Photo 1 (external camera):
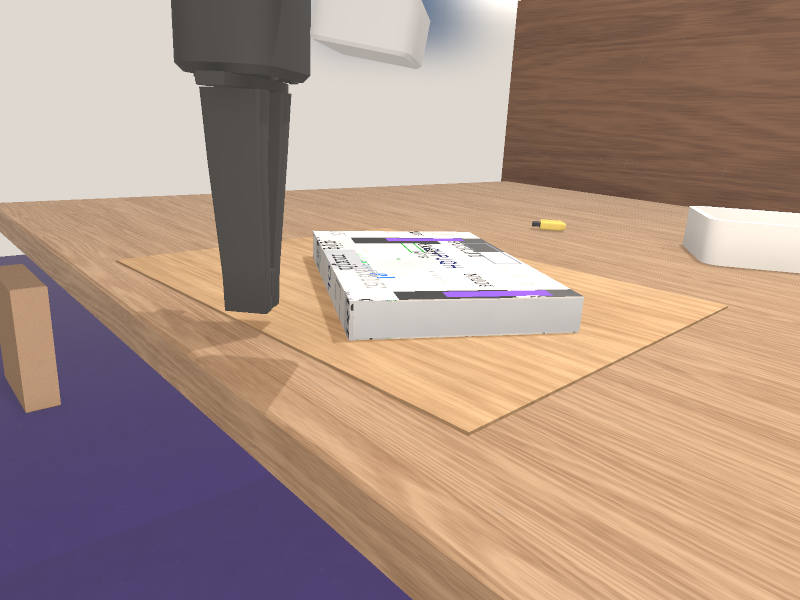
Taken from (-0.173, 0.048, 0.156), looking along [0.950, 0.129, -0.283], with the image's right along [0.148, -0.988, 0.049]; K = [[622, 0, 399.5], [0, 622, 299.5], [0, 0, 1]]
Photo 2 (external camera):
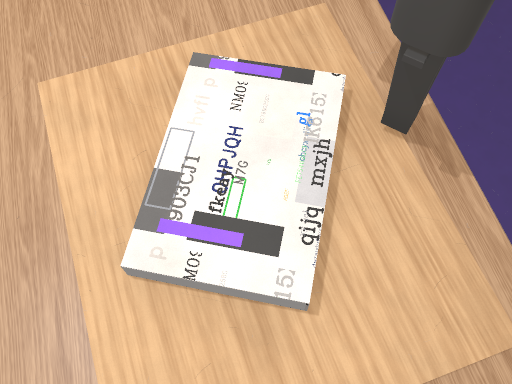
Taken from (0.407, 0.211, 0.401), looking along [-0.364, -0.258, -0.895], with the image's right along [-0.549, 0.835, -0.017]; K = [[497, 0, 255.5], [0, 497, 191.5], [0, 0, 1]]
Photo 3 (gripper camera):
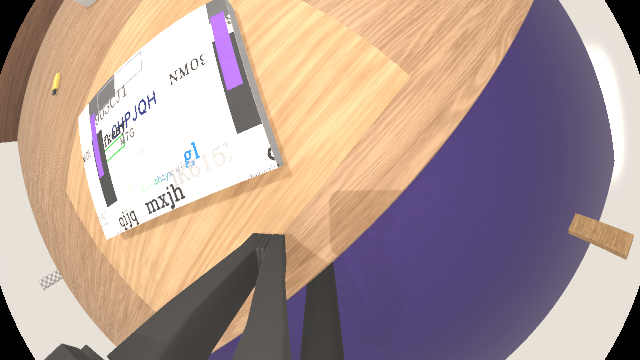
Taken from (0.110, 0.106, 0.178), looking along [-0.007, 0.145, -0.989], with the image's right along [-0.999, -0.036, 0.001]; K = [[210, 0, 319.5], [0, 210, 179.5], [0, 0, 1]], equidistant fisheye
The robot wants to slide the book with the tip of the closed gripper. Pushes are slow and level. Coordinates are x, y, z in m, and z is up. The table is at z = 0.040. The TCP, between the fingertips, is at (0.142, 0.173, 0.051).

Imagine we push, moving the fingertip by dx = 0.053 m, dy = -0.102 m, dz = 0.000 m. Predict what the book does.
It slides, and turns counterclockwise by about 30° (seen from above).
